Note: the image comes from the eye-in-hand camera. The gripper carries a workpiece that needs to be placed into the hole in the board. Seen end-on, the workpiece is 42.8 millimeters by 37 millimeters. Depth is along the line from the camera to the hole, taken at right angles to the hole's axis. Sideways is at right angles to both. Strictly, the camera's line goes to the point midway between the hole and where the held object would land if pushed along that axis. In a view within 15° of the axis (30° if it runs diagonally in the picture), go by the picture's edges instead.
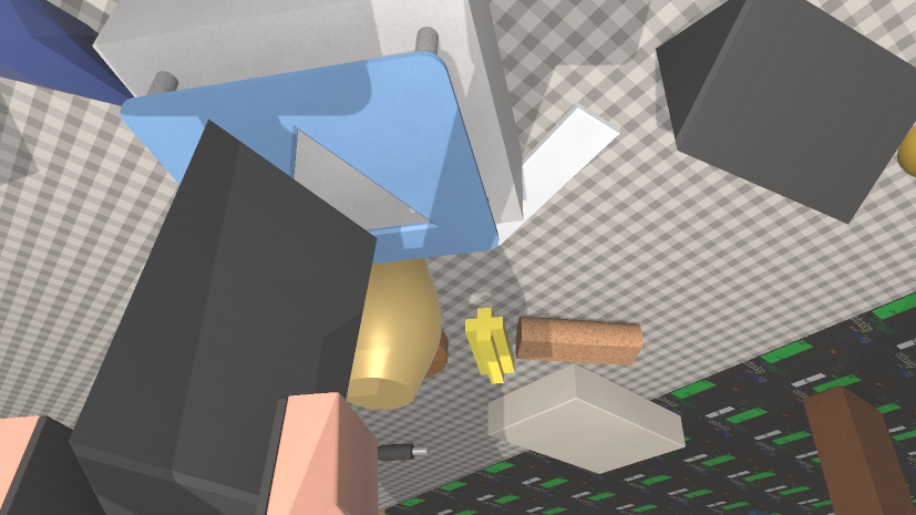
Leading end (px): (268, 203)
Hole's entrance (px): (341, 204)
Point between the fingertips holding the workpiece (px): (196, 430)
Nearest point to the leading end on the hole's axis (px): (329, 263)
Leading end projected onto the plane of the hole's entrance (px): (285, 142)
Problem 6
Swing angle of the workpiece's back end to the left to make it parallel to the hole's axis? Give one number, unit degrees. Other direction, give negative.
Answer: -2
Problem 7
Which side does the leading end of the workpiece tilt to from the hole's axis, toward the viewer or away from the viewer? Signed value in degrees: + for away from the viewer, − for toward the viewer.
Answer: -1
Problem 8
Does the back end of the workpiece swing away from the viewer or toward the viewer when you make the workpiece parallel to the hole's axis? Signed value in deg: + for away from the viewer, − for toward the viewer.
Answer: -1
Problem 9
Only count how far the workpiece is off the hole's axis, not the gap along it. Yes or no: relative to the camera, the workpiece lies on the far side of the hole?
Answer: No
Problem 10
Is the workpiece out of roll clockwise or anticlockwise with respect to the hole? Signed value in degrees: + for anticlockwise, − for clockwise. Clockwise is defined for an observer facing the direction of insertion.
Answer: -3
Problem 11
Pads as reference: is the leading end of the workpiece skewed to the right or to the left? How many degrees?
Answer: 3 deg right
